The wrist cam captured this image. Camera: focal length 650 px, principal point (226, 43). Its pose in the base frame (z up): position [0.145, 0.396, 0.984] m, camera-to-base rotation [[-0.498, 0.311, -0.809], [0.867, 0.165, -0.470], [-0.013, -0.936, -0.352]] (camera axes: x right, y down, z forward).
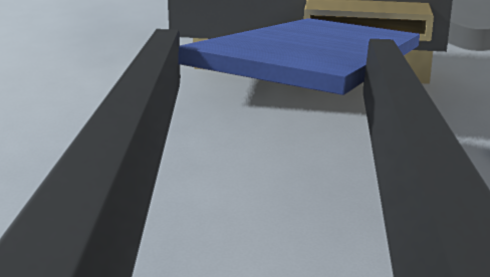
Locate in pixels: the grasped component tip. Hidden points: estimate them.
(361, 31)
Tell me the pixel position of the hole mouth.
(366, 24)
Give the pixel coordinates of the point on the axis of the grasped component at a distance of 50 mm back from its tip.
(315, 47)
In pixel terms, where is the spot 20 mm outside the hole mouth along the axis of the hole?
(367, 46)
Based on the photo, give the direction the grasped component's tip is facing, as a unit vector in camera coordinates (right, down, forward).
[0.42, -0.10, 0.90]
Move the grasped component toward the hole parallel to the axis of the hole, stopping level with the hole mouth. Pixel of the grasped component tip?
(361, 25)
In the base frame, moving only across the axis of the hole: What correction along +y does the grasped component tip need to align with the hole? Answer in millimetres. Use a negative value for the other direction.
1.7
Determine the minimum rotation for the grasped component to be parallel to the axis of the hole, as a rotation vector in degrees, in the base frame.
[-4, 13, 14]
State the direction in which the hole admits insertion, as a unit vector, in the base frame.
[-0.95, -0.33, 0.00]
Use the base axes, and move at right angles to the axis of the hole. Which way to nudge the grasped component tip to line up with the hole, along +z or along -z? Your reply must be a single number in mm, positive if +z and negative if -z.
0.1
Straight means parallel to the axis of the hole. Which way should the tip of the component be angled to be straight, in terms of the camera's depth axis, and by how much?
Toward the camera, 15°
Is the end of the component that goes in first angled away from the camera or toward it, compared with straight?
away
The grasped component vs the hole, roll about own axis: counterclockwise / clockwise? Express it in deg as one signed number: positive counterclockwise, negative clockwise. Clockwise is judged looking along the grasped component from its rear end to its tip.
-2
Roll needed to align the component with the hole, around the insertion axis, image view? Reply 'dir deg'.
ccw 2
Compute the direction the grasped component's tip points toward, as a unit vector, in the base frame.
[-0.97, -0.07, -0.23]
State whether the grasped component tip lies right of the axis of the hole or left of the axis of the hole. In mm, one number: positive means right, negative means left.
-1.8
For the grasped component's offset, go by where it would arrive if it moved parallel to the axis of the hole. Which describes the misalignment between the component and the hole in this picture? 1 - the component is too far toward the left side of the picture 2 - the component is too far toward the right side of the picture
1
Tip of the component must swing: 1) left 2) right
1
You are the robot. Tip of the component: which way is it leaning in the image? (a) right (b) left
a
